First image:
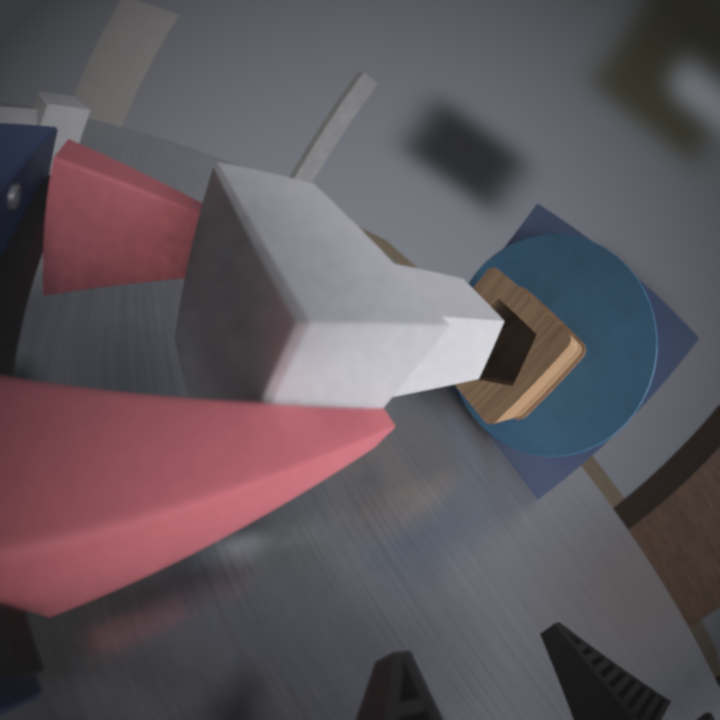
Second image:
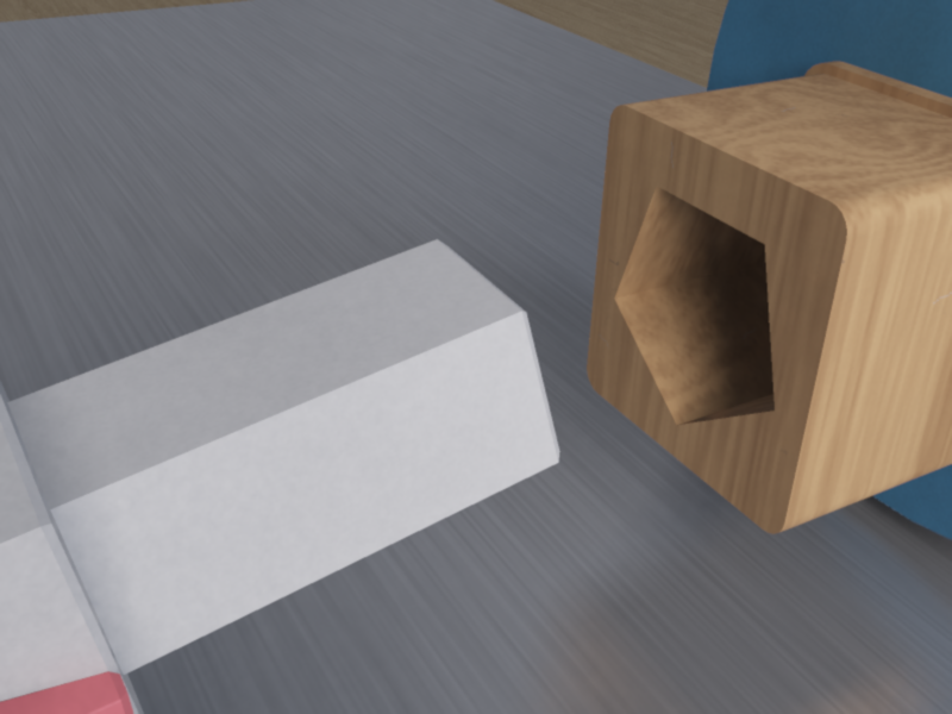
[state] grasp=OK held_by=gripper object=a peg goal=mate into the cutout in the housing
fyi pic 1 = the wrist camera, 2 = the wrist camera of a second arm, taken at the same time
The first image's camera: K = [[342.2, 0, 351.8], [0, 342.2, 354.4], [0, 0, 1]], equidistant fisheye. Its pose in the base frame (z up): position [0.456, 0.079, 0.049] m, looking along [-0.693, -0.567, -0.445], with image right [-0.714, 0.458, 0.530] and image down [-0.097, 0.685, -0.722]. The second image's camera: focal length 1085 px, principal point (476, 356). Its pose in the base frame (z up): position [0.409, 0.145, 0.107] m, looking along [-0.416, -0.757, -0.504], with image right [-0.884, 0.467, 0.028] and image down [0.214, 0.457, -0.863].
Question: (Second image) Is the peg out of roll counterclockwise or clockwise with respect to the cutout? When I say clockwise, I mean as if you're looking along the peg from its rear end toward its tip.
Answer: Clockwise
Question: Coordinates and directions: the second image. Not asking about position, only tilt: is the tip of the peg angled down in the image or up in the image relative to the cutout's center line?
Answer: Up
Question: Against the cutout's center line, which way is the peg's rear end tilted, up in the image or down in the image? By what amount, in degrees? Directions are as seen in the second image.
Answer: 8 degrees down
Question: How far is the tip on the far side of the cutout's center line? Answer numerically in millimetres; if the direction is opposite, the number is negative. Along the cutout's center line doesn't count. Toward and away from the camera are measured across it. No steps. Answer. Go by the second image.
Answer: -0.8
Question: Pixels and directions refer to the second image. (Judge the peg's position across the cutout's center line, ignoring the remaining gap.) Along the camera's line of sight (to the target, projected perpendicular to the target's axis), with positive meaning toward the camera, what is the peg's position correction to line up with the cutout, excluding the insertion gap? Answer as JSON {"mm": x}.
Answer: {"mm": -0.8}
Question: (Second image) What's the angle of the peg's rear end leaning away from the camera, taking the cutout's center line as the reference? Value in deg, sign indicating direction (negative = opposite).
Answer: +4
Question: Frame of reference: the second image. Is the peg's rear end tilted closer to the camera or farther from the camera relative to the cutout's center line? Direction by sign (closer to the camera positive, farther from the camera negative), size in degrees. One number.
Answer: -4
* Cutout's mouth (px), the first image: (493, 344)
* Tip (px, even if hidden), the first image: (459, 330)
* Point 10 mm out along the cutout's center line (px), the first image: (485, 341)
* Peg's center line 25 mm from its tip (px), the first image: (420, 330)
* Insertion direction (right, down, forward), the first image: [0.70, 0.08, 0.71]
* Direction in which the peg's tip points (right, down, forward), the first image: [0.77, -0.05, 0.64]
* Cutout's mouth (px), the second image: (693, 314)
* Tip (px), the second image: (492, 359)
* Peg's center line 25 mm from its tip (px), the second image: (349, 422)
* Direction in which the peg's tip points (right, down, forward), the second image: [0.85, -0.37, 0.36]
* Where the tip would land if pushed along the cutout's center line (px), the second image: (694, 306)
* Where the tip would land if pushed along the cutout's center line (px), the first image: (495, 341)
